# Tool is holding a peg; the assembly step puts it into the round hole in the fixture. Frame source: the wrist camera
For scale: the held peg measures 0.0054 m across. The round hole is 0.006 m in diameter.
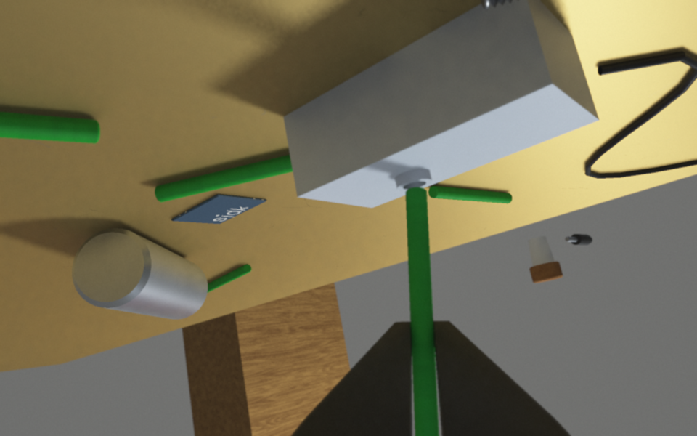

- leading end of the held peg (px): (416, 189)
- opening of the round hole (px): (414, 185)
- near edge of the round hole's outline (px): (413, 182)
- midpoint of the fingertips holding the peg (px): (422, 328)
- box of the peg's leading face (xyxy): [407, 187, 424, 192]
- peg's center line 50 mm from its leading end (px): (425, 397)
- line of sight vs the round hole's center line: 75 degrees
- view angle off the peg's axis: 72 degrees
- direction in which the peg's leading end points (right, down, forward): [-0.01, -0.97, 0.25]
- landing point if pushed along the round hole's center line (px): (414, 184)
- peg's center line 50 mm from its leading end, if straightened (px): (462, 392)
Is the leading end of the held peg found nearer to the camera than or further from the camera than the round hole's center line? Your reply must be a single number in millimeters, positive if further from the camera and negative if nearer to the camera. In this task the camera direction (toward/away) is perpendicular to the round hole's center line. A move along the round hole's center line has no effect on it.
-0.9
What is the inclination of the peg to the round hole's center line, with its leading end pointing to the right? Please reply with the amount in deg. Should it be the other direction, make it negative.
10
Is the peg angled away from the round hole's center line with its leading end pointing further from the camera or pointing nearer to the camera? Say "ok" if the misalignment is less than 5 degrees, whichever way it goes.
ok
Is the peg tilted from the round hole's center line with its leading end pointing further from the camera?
yes
